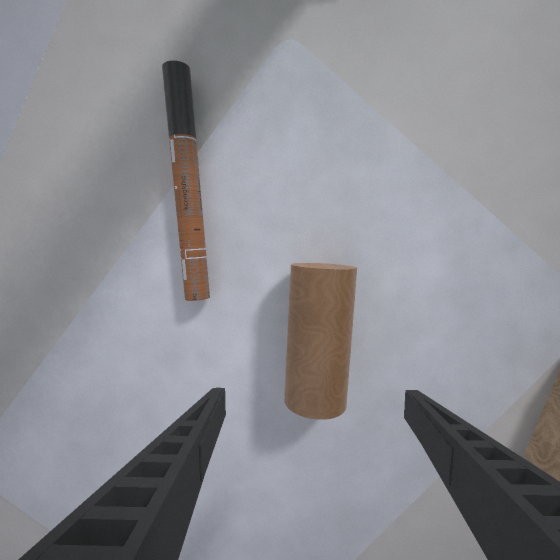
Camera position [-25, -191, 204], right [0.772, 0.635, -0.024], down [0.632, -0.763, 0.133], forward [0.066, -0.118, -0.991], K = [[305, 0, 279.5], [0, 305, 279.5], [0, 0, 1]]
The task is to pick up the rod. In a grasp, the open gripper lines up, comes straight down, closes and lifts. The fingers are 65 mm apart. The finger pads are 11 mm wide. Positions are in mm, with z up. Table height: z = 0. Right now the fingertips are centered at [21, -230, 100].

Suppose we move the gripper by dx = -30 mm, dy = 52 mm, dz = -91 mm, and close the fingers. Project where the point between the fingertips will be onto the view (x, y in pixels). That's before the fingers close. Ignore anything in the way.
[318, 239]

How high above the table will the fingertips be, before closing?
9 mm

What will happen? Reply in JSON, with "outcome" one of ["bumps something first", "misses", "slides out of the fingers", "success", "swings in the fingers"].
{"outcome": "misses"}

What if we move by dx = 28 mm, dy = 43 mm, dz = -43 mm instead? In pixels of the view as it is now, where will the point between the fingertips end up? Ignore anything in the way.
[406, 327]

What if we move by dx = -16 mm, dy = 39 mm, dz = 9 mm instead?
[357, 300]
